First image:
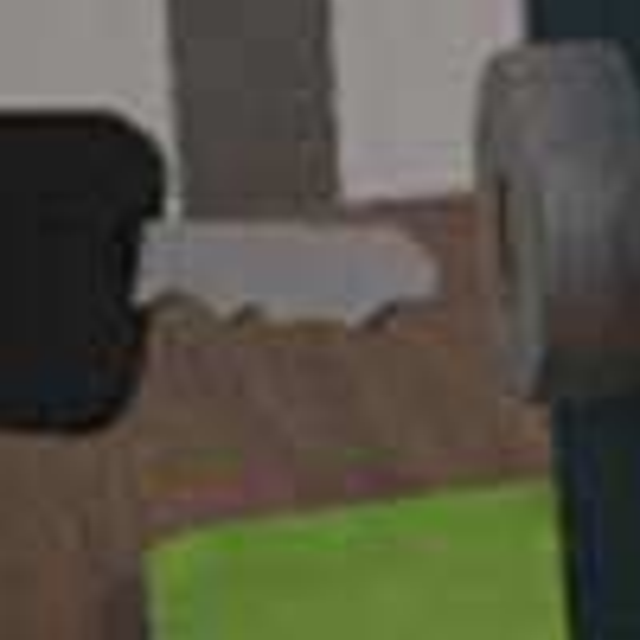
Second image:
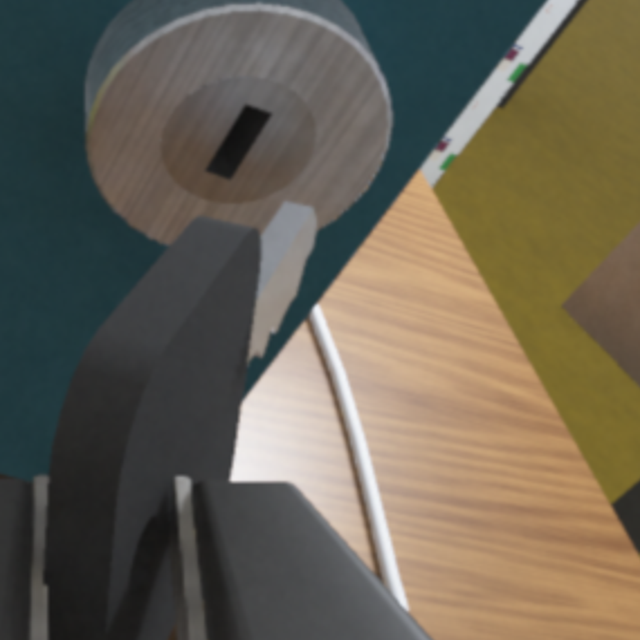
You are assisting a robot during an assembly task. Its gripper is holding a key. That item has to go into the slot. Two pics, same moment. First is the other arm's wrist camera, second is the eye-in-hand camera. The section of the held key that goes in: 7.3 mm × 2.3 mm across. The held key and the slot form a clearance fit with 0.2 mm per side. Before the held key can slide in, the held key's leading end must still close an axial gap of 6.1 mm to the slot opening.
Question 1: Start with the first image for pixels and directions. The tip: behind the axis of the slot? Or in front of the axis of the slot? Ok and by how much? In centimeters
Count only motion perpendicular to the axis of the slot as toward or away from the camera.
In front, 0.60 cm
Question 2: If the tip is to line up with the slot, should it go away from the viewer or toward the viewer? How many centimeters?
Away, 0.60 cm
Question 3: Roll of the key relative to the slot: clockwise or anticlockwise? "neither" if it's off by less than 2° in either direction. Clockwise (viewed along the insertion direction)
Anticlockwise
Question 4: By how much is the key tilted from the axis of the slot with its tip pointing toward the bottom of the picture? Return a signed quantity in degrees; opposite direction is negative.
7
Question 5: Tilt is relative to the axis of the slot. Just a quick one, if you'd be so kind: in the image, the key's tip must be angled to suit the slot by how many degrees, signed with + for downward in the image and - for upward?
-7°
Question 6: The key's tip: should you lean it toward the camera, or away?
away
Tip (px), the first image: [438, 285]
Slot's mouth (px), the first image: [504, 227]
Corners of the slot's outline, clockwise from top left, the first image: [498, 173], [504, 177], [510, 281], [503, 276]
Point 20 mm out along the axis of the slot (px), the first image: [231, 254]
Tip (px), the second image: [301, 231]
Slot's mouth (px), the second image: [237, 142]
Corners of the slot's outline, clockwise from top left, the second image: [245, 103], [273, 113], [230, 180], [204, 170]
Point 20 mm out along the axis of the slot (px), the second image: [274, 300]
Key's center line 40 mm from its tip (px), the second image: [128, 517]
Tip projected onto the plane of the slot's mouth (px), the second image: [289, 188]
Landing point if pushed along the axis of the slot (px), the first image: [524, 277]
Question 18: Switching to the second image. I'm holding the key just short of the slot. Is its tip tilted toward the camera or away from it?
Away from the camera.
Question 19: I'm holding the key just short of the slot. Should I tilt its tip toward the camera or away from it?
Toward the camera.
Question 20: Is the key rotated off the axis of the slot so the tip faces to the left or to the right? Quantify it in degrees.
Right, 19°
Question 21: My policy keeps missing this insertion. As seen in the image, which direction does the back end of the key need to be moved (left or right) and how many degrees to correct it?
Right, 19 degrees
